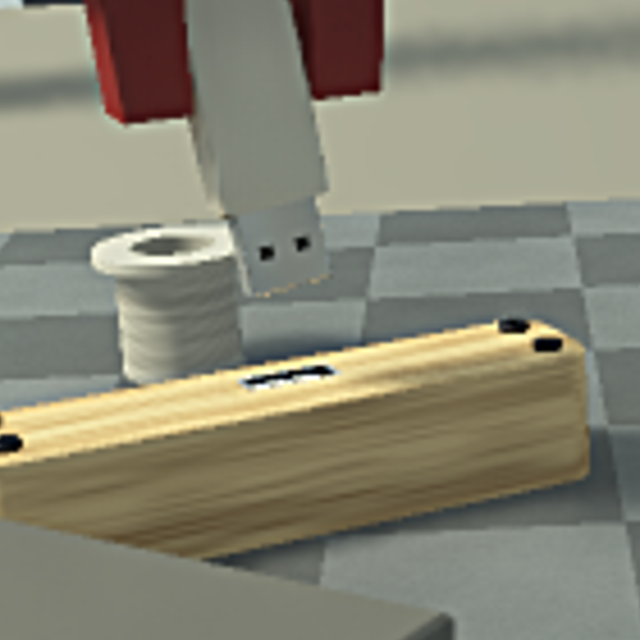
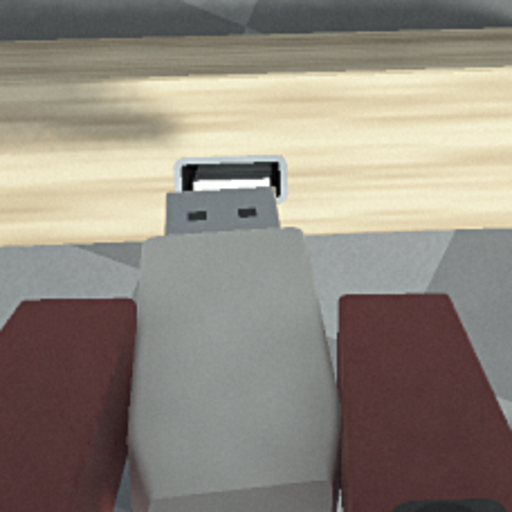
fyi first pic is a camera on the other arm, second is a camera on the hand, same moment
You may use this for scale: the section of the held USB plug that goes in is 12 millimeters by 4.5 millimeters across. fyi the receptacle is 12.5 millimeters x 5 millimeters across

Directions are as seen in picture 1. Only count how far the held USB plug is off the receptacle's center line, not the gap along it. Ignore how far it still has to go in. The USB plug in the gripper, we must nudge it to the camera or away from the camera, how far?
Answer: Away from the camera, 3.2 mm.
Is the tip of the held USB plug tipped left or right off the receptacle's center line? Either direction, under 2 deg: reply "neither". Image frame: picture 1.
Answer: right
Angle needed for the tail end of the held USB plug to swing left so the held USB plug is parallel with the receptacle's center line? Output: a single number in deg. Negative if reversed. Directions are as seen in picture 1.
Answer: -7.9
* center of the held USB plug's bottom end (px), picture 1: [288, 285]
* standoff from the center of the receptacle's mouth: 14.4 mm
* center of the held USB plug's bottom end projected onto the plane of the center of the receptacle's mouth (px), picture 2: [230, 156]
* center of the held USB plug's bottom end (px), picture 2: [221, 205]
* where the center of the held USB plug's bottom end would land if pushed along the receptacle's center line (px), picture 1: [296, 382]
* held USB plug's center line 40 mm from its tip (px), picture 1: [225, 4]
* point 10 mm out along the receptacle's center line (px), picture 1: [283, 309]
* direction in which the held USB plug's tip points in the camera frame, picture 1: [0.20, 0.95, 0.23]
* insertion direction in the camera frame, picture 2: [-0.06, -0.26, 0.96]
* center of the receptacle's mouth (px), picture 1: [288, 376]
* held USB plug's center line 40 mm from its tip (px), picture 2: [239, 481]
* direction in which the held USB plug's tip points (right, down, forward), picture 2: [-0.17, -0.34, 0.92]
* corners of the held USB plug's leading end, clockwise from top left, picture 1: [243, 294], [323, 272], [333, 276], [253, 298]
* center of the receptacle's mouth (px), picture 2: [231, 181]
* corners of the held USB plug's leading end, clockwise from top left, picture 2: [165, 191], [274, 184], [274, 219], [167, 226]
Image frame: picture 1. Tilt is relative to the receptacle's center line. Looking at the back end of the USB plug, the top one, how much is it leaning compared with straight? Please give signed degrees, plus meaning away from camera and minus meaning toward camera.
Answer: +2.9°
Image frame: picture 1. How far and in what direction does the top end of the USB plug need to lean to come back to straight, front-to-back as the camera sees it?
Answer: 2.9° toward the camera
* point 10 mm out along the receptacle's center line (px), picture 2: [224, 215]
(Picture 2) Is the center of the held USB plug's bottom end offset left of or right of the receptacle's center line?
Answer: left
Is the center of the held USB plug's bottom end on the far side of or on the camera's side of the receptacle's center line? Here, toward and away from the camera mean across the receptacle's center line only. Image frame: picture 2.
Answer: camera's side
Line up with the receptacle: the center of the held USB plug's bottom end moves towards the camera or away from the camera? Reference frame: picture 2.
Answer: away
